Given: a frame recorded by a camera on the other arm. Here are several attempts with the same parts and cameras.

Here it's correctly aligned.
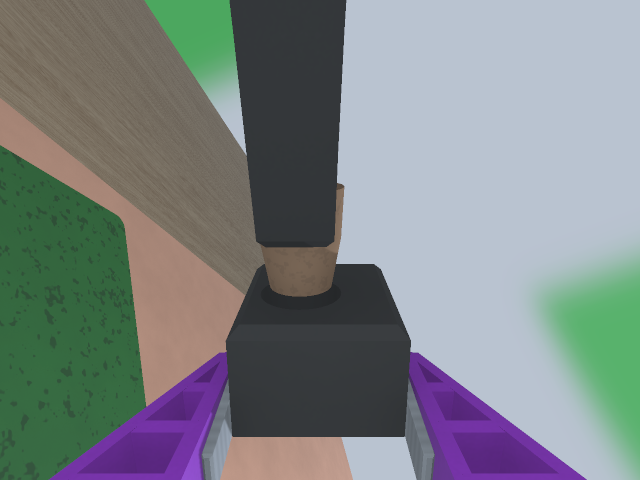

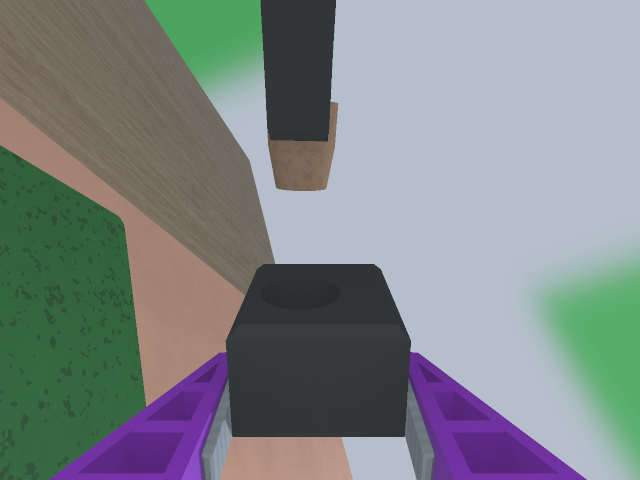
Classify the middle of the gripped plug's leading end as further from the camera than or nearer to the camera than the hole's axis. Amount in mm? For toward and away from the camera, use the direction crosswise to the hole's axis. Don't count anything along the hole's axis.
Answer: further, 27.2 mm
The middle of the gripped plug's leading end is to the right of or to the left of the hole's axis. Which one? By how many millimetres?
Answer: right, 0.4 mm
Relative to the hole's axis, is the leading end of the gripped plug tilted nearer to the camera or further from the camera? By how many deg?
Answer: nearer, 2°
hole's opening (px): (301, 292)
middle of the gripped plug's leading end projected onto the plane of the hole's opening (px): (302, 256)

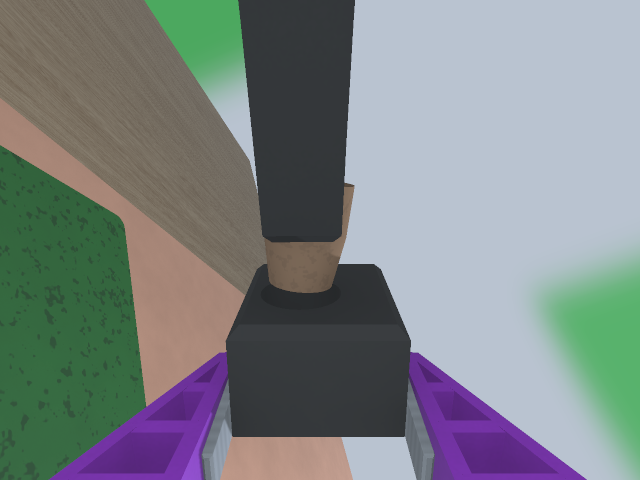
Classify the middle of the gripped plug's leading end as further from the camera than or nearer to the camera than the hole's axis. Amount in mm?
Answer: nearer, 1.7 mm
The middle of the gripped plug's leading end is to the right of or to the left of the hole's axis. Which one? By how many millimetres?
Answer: left, 0.1 mm
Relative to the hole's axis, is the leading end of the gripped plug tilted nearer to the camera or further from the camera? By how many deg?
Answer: nearer, 3°
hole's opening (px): (301, 292)
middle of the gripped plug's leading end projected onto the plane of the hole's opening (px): (300, 295)

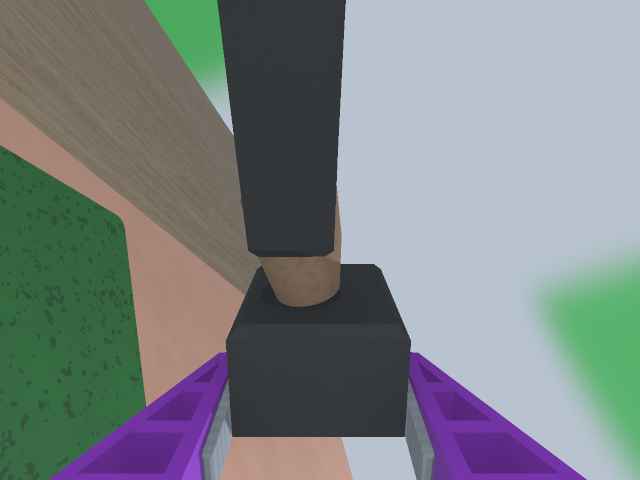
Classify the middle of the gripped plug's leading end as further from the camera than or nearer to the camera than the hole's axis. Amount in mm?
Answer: nearer, 4.3 mm
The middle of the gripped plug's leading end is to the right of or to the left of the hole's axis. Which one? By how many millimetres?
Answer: right, 1.6 mm
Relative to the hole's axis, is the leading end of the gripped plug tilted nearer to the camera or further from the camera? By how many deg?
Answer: further, 7°
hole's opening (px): (301, 292)
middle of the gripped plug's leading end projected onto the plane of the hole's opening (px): (308, 299)

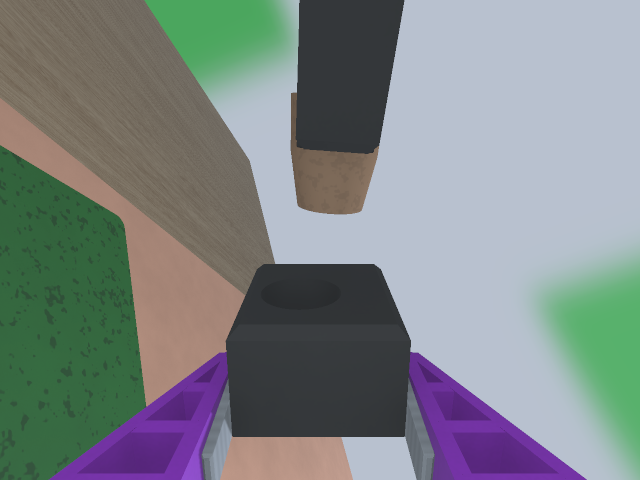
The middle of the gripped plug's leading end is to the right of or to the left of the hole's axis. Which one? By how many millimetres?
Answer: right, 6.7 mm
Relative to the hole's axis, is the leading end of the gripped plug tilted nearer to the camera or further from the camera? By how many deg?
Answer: further, 1°
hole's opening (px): (301, 292)
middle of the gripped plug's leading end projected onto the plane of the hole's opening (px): (329, 292)

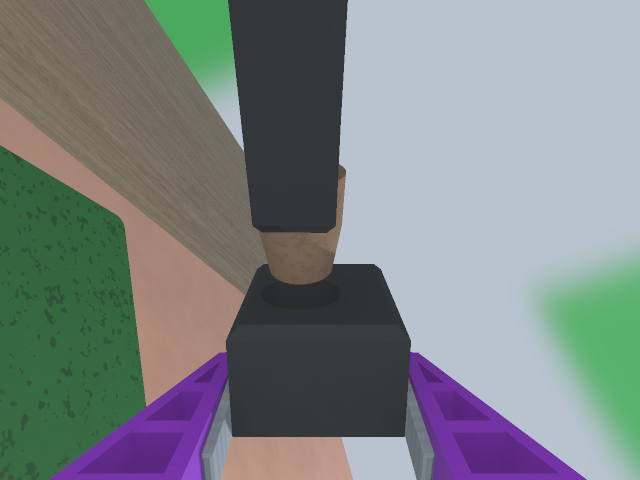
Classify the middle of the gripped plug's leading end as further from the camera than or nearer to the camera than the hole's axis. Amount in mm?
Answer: further, 0.1 mm
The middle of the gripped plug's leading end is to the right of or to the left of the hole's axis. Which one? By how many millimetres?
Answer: right, 0.1 mm
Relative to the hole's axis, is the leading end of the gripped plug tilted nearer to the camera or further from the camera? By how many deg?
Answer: further, 12°
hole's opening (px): (301, 292)
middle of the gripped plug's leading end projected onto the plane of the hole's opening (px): (301, 292)

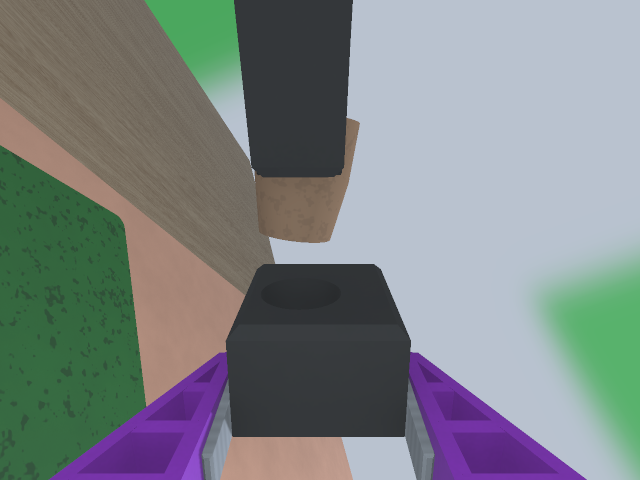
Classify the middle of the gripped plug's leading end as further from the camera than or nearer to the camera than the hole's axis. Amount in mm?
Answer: nearer, 9.9 mm
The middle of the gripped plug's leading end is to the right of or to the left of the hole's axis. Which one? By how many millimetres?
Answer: left, 1.2 mm
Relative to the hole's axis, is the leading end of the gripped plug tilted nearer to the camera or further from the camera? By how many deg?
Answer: nearer, 5°
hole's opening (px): (301, 292)
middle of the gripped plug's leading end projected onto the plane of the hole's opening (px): (296, 310)

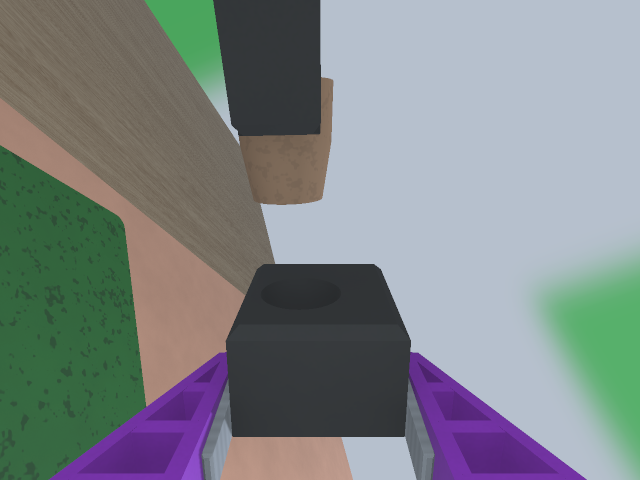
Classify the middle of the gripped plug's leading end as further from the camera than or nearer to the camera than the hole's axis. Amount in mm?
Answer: nearer, 4.0 mm
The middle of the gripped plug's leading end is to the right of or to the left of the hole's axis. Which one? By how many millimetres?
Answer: left, 2.5 mm
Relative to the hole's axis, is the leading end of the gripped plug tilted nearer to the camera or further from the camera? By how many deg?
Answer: 0°
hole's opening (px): (301, 292)
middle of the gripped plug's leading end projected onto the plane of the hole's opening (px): (290, 299)
